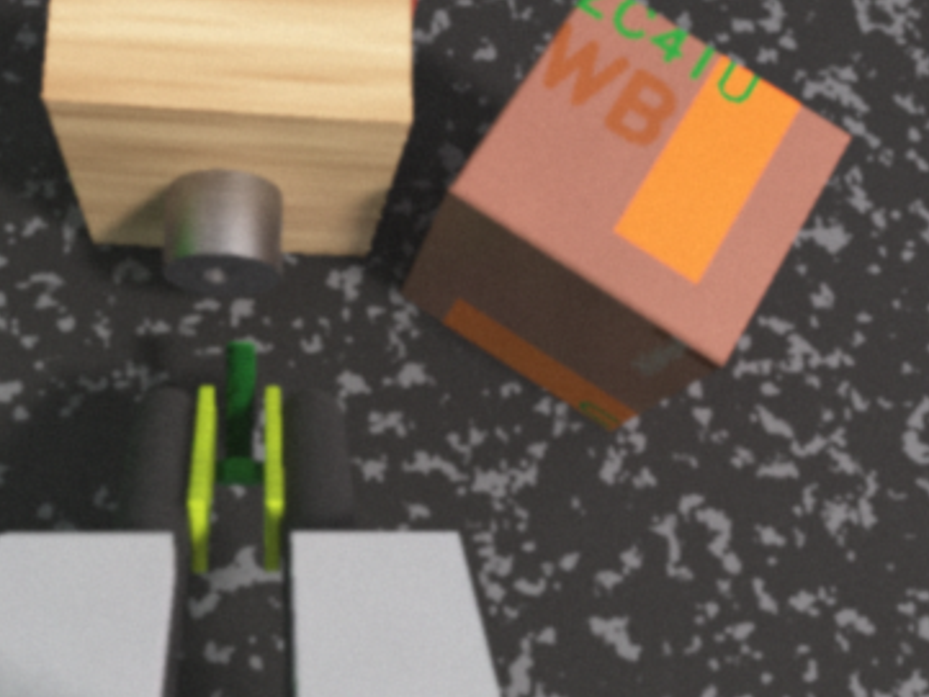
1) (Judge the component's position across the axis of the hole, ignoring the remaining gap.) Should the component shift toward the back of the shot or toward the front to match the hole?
Toward the back
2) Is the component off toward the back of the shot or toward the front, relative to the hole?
Toward the front
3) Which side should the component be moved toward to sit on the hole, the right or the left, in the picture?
left
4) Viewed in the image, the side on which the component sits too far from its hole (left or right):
Right
